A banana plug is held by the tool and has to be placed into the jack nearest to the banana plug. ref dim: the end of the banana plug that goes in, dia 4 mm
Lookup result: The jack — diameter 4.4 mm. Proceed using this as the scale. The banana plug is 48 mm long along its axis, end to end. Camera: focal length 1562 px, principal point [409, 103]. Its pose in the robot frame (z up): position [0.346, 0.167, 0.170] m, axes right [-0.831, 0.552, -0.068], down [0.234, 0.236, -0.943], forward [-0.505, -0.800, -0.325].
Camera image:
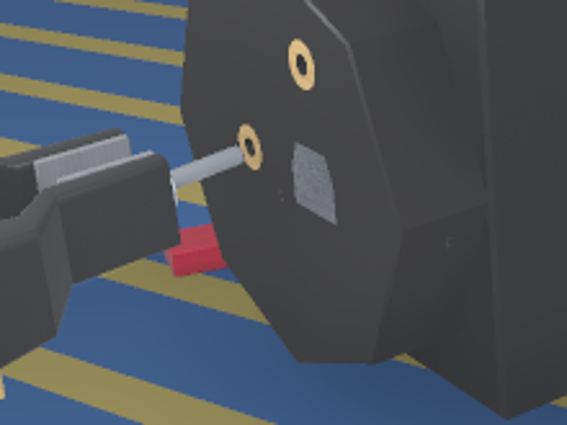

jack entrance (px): [250, 147]
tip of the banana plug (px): [241, 153]
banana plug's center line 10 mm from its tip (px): [199, 169]
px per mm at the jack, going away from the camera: 2.0
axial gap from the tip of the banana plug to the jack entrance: 2.2 mm
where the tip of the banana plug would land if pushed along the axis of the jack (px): [250, 150]
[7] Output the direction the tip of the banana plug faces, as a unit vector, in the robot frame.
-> [-1.00, 0.01, 0.10]
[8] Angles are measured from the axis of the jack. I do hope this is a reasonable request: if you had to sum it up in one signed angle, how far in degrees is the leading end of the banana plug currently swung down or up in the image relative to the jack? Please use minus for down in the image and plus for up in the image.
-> +5°
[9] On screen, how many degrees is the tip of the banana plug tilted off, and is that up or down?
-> 5°, up
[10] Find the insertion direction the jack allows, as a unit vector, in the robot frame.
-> [-1.00, 0.00, 0.00]
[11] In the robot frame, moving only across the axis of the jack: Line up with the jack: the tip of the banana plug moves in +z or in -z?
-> +z
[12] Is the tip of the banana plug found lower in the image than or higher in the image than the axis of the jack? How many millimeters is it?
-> 0.8 mm lower
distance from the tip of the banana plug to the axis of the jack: 0.9 mm
